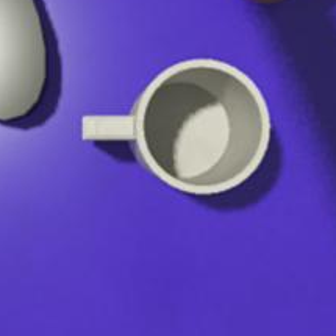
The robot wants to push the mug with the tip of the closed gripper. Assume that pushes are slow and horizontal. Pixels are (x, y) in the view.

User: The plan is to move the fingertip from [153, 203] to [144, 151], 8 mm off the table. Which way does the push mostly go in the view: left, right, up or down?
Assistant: up

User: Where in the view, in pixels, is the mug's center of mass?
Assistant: [177, 128]

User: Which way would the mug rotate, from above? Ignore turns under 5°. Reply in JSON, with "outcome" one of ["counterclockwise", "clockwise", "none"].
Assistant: {"outcome": "clockwise"}
